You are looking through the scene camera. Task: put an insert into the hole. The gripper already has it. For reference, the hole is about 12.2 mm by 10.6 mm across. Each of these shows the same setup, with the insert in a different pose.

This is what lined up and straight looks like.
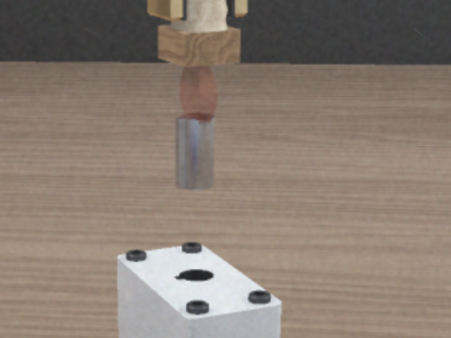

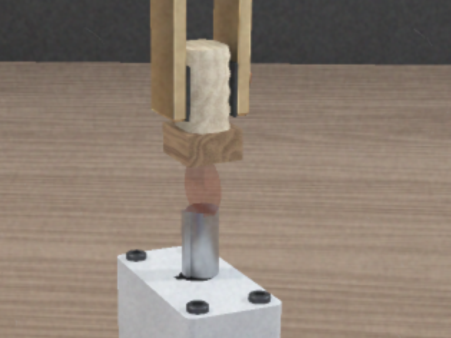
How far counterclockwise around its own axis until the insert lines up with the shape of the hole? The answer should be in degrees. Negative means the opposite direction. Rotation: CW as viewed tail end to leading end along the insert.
0.0
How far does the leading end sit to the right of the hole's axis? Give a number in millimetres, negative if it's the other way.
2.1
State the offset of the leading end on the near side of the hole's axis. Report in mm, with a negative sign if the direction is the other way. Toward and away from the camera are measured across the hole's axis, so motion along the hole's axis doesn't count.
-0.8
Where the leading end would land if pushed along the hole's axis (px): x=203, y=274

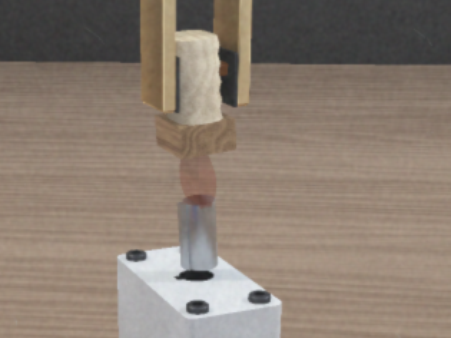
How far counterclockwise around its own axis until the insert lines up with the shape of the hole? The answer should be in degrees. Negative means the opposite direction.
0.0
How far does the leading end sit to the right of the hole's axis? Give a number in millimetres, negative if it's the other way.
1.7
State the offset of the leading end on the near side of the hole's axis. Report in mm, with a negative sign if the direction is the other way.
0.4
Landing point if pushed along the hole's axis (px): x=202, y=275

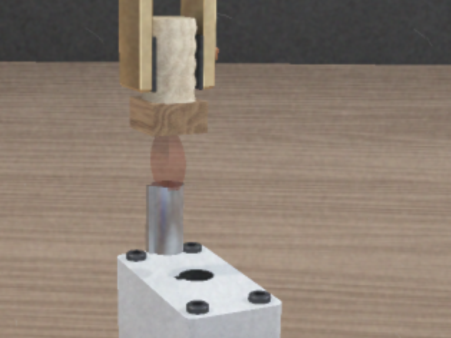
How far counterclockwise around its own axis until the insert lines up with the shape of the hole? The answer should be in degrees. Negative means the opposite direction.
0.0
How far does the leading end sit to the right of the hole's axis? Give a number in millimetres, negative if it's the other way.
-9.3
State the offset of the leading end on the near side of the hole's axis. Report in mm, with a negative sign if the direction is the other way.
-1.4
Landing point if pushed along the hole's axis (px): x=166, y=273

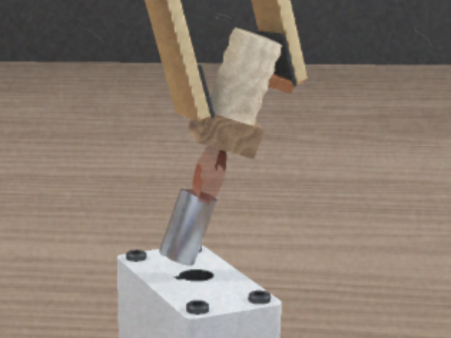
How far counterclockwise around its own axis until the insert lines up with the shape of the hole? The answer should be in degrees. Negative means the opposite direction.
14.2
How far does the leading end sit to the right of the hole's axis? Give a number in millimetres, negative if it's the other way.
-5.5
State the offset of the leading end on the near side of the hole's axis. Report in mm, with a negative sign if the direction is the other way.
2.2
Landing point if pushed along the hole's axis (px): x=179, y=277

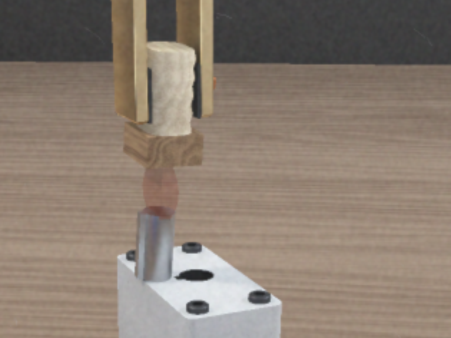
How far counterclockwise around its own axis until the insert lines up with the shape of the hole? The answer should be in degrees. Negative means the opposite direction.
-0.3
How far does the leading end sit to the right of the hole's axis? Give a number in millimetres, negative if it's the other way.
-12.8
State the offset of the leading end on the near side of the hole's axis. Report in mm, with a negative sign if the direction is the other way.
2.1
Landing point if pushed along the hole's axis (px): x=155, y=277

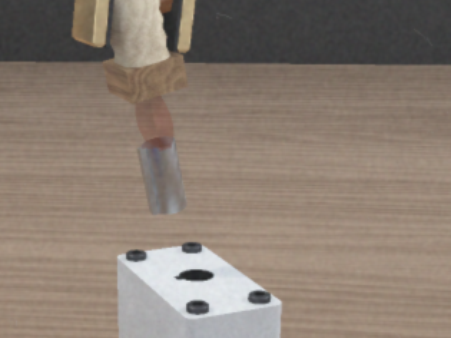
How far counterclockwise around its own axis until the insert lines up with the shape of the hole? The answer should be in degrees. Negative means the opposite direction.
-1.2
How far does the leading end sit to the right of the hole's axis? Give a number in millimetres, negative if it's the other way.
-8.0
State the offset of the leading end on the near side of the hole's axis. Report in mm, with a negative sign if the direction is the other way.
-0.4
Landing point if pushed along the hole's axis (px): x=171, y=274

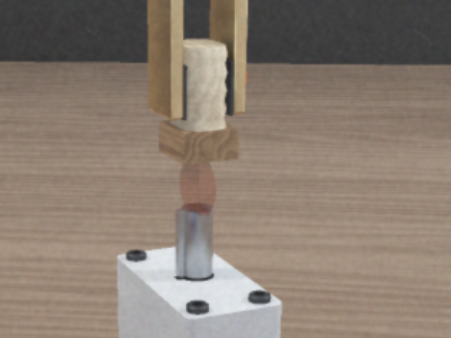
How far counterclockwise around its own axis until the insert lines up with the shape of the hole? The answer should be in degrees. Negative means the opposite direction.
0.0
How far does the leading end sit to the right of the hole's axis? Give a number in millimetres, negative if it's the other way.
0.0
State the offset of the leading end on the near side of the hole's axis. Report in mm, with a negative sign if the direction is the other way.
0.0
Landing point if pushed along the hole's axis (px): x=196, y=275
